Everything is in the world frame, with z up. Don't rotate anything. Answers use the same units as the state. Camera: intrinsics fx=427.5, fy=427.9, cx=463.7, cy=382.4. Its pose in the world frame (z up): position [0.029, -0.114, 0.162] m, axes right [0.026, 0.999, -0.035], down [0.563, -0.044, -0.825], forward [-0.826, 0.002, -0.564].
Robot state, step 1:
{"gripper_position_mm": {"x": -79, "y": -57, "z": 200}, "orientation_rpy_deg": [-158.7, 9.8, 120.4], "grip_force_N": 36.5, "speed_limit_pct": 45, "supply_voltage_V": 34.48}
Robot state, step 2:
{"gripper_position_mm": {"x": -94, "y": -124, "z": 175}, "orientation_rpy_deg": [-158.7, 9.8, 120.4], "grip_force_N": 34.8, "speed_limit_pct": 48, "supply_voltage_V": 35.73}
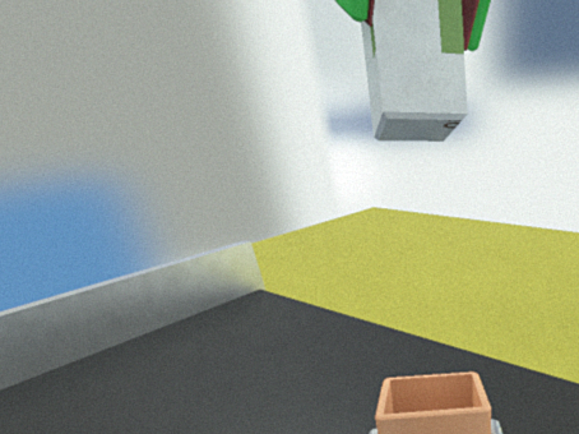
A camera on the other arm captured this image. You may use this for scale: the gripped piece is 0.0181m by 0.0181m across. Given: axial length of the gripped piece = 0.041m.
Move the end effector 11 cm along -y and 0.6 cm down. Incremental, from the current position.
{"x": 0, "y": -110, "z": -6}
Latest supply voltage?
35.73 V
